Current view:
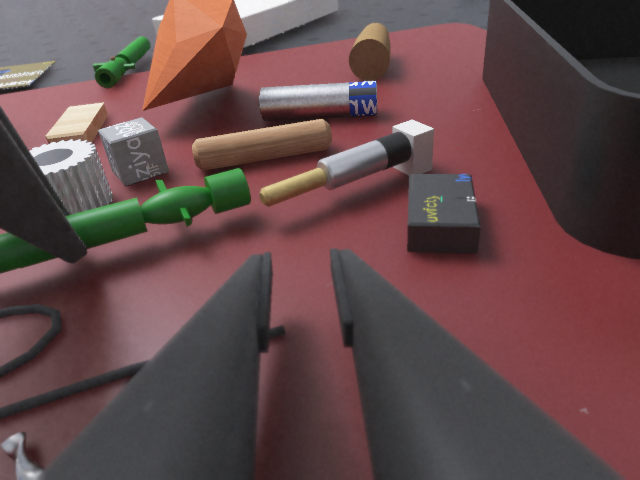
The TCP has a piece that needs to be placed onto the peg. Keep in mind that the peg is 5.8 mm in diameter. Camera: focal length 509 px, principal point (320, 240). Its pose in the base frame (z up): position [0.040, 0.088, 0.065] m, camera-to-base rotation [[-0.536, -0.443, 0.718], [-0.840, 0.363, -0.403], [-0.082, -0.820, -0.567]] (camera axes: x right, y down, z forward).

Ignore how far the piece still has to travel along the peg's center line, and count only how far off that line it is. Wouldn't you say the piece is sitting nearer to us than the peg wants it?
No
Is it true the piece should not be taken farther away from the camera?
Yes
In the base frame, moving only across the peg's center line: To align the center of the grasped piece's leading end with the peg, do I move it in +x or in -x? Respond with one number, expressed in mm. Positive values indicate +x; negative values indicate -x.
-10
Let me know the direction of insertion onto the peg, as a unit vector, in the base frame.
[0.00, -1.00, 0.00]
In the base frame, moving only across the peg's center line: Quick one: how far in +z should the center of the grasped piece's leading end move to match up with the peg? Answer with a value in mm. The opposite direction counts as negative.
0
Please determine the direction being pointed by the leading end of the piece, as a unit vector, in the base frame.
[-0.13, -0.99, -0.01]
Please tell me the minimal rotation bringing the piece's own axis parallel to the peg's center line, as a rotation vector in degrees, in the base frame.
[0, 0, 8]
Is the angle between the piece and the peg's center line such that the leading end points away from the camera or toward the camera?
toward
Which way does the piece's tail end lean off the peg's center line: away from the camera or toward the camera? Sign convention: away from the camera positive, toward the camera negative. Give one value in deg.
6
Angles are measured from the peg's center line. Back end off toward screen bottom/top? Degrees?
Toward screen top, 4°
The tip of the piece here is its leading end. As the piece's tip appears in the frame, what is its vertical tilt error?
Tip tilted down
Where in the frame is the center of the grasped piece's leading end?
(244, 186)
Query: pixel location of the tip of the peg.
(262, 198)
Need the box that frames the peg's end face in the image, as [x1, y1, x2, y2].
[259, 192, 265, 204]
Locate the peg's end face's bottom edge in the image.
(264, 204)
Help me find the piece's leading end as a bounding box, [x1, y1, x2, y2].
[238, 168, 251, 204]
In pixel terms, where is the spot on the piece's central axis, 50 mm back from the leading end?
(72, 233)
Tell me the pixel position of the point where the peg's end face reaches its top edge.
(260, 192)
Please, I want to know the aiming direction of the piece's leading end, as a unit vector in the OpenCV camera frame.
[0.90, -0.30, 0.31]
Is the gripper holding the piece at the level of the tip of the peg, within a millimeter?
yes
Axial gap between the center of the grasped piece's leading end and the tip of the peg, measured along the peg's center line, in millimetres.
1 mm
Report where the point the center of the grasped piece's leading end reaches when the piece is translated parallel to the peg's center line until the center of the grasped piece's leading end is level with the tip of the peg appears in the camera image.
(247, 185)
